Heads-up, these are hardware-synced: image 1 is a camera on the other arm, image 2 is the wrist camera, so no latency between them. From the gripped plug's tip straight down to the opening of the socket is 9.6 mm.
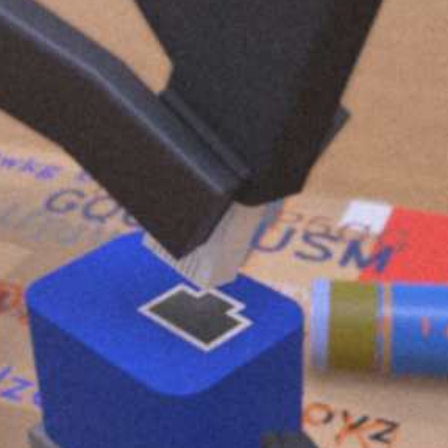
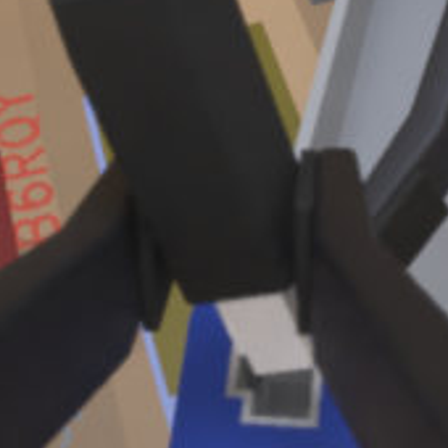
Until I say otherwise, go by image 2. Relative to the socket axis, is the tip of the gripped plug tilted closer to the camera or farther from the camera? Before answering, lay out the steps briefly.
Tip at x=289, y=334
30 mm back along its center line: x=202, y=135
If it were straight, that would be at x=272, y=184
The difference has a component of 67.3 px farther from the camera
At about 8.27 px/mm, that's 67.3 / 8.27 = 8.1 mm
Its tail end leans asin(8.1 / 30) = 16° that way, so its tip points closer to the camera
Answer: Closer
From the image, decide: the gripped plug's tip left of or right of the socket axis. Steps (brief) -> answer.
Tip at x=289, y=334, socket at x=284, y=373
Gap along the axis ≈ 9.6 mm
Pushed straight in, it lands at x=293, y=371
Its miss has a component of 9.2 px right
Scale that way ≈ 8.37 px/mm
Offset = 9.2 / 8.37 = 1.1 mm
Answer: Right
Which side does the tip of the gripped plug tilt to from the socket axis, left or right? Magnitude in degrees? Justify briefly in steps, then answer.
Tip at x=289, y=334
30 mm back along its center line: x=202, y=135
If it were straight, that would be at x=272, y=184
The difference has a component of 66.2 px left
At about 10.38 px/mm, that's 66.2 / 10.38 = 6.4 mm
Its tail end leans asin(6.4 / 30) = 12° that way, so its tip points right
Answer: 12 deg right
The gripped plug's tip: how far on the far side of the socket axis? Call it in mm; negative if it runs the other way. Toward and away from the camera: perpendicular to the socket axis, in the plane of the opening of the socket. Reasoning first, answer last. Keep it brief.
Image 2: tip at x=289, y=334, socket at x=284, y=373
Image 1: tip at x=187, y=262, socket at x=193, y=316
Let g be the gap along the axis, d the offset away from image 2's camera, and s the offset to the right in image 2
s ≈ 1.1 mm
In image 2 it looks 4.4 mm out along the axis: 0.44 g + 0.9 d - 0.01 s = 4.4
In image 1 it looks 7.2 mm out along the axis: 0.81 g - 0.34 d - 0.48 s = 7.2
Solving: g = 9.6 mm, d = 0.2 mm
Answer: 0.2
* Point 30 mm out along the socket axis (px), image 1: x=184, y=121
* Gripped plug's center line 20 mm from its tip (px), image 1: x=236, y=132
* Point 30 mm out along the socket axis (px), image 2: x=268, y=241
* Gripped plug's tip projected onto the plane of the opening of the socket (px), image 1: x=190, y=320
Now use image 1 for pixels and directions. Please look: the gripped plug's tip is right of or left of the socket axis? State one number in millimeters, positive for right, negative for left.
-0.5
